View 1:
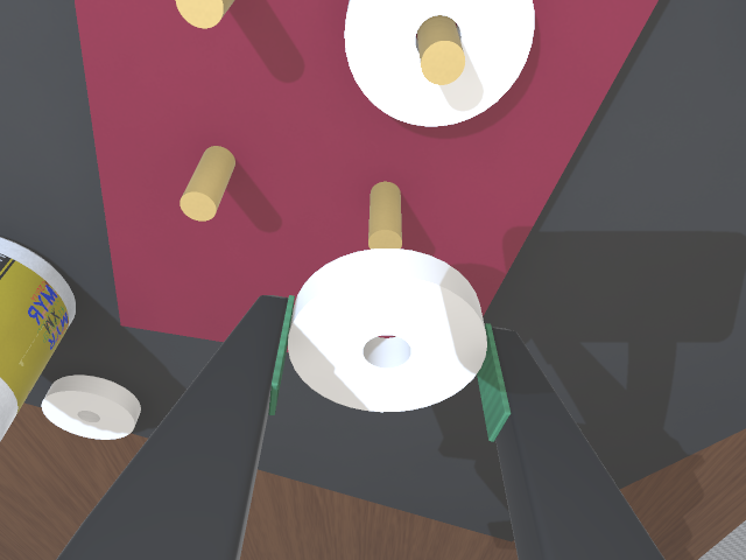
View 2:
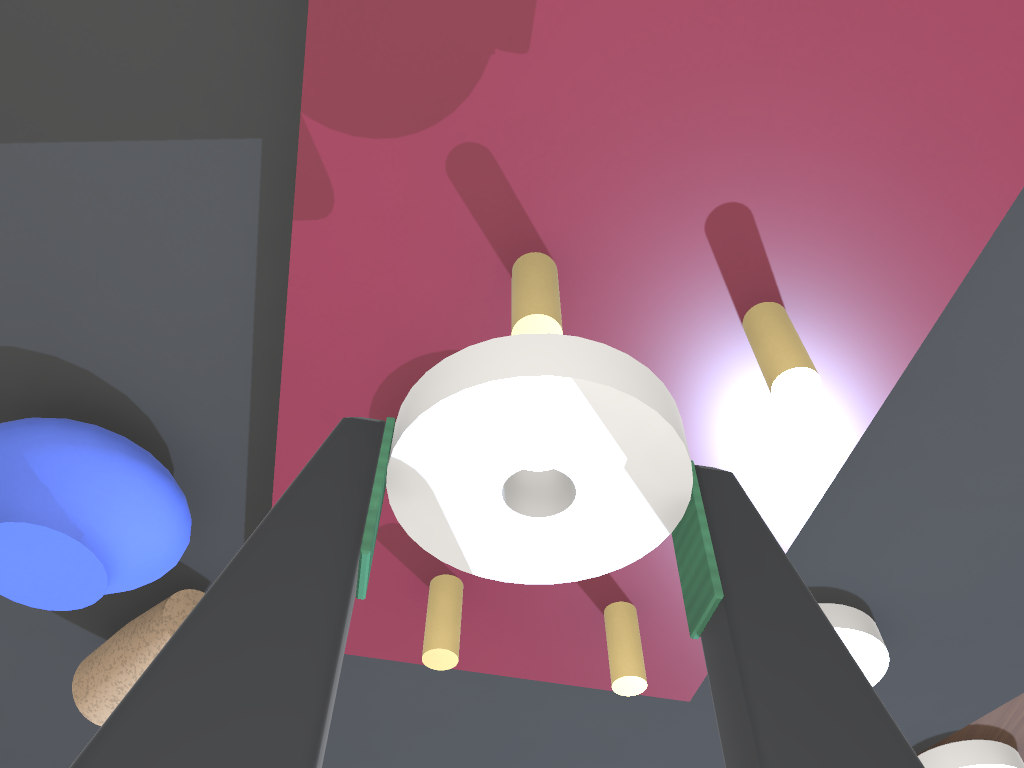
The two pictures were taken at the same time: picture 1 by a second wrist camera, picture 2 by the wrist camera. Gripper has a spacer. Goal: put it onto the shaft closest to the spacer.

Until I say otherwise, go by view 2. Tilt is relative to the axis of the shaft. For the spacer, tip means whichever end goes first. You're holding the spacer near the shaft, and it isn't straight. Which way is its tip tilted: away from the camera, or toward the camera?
toward

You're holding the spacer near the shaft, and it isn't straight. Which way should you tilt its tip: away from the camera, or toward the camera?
away

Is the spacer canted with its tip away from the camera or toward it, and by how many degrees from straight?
Tip toward the camera, 3°
